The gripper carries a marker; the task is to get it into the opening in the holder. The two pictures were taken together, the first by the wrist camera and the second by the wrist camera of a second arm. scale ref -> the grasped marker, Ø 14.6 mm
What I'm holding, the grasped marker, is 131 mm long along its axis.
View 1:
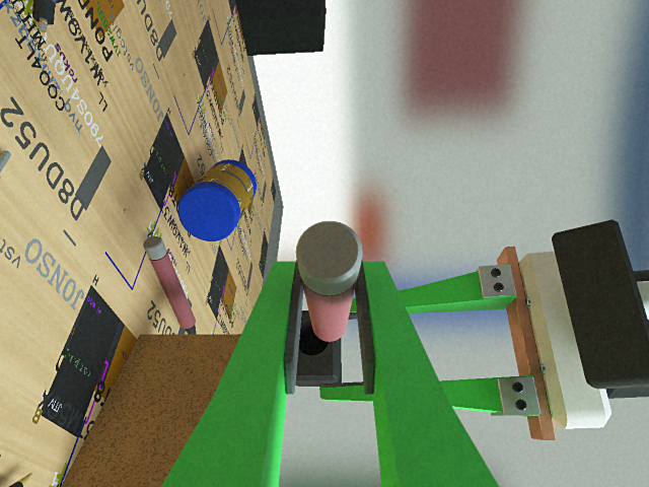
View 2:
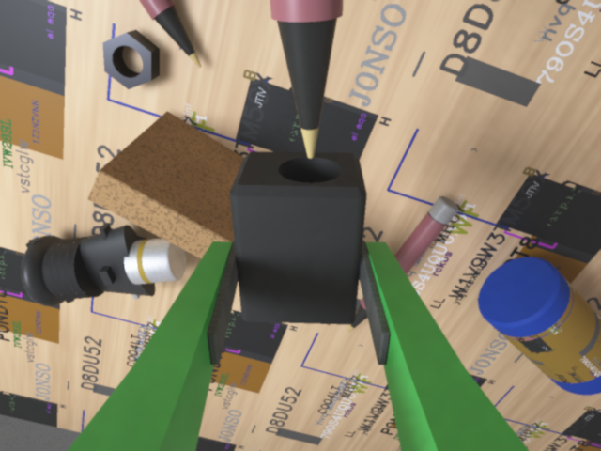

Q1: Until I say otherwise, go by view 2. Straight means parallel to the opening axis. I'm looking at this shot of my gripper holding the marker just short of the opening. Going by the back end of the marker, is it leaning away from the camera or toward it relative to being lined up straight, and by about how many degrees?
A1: Toward the camera, 4°

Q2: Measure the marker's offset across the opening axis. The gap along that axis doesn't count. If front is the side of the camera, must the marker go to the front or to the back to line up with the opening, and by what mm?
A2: To the back, 9.4 mm.

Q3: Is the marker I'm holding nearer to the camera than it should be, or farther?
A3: It's nearer than it should be.

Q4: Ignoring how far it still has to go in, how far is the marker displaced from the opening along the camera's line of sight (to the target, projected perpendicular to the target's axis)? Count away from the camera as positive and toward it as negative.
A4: -9.4 mm

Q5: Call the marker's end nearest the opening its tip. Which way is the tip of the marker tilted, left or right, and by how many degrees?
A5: Right, 2 degrees

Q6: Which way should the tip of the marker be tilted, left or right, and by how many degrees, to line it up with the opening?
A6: Left, 2 degrees

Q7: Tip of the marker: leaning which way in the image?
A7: Right
